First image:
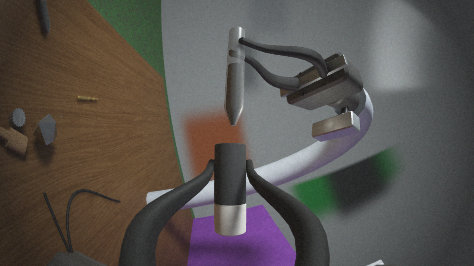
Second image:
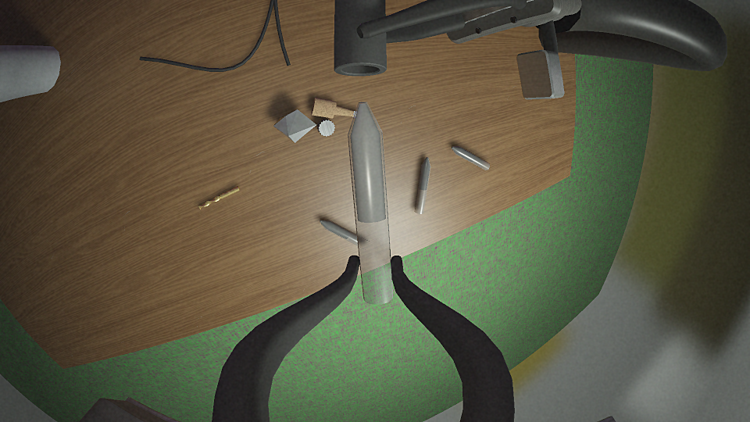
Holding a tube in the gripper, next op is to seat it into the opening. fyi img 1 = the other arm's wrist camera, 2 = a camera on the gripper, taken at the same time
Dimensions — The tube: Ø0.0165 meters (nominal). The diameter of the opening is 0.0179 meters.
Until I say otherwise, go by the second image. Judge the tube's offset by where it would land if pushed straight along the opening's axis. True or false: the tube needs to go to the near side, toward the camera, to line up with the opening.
False
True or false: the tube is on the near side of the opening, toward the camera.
True
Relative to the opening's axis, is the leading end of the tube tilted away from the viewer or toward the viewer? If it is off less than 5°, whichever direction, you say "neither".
neither
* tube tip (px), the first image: (233,125)
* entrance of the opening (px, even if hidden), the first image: (230,145)
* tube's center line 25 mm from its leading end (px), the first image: (234,97)
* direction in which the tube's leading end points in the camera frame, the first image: [-0.03, 0.99, -0.17]
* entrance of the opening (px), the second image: (360,70)
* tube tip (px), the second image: (362,102)
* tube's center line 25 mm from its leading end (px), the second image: (366,154)
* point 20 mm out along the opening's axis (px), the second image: (360,110)
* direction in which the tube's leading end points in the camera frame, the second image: [-0.07, -0.97, -0.24]
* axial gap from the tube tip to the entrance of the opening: 16.5 mm
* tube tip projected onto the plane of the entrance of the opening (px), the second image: (362,69)
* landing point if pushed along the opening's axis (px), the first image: (232,145)
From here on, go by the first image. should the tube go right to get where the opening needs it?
no
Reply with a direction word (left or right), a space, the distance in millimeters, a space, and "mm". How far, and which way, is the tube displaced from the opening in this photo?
right 2.1 mm
